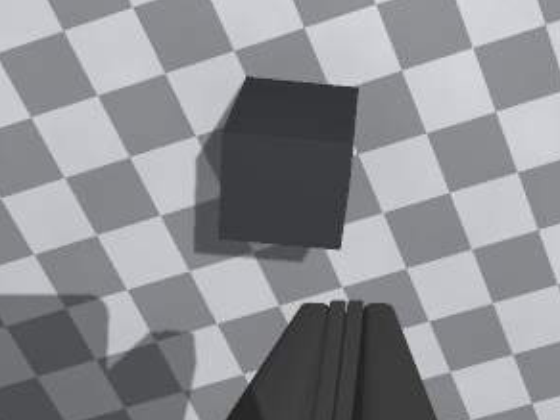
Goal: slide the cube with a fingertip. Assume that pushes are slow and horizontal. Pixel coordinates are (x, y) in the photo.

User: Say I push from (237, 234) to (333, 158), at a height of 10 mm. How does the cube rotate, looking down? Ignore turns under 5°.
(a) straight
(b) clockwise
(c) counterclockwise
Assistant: c
